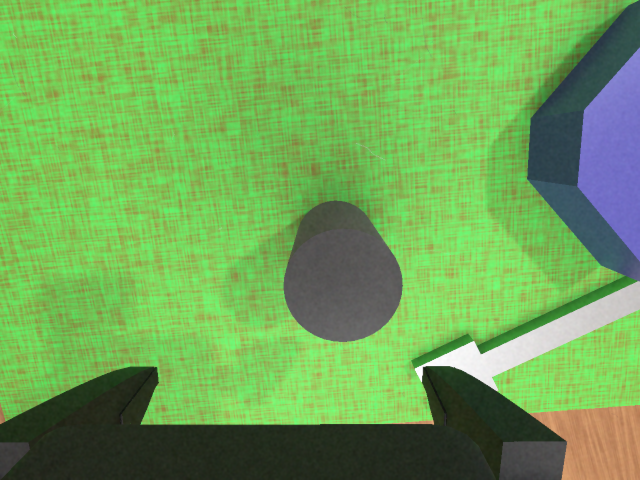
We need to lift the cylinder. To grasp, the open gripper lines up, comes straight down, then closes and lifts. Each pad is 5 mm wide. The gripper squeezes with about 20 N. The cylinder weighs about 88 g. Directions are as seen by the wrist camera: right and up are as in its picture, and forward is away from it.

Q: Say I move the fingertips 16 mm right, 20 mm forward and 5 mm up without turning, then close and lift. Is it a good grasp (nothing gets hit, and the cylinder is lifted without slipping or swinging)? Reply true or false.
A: false
